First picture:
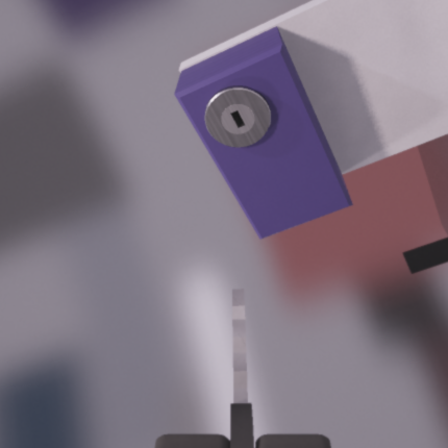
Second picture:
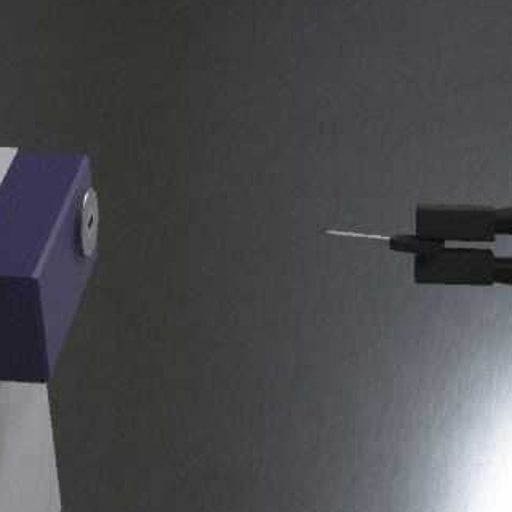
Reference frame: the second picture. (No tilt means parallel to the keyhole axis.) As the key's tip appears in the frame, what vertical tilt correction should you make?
Tip tilted down

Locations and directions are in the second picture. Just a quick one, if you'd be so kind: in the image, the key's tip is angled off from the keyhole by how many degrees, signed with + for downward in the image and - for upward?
-2.6°

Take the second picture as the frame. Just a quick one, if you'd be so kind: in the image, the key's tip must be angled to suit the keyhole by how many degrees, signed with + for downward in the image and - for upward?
+2.6°

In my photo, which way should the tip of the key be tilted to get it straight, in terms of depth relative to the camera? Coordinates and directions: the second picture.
Toward the camera
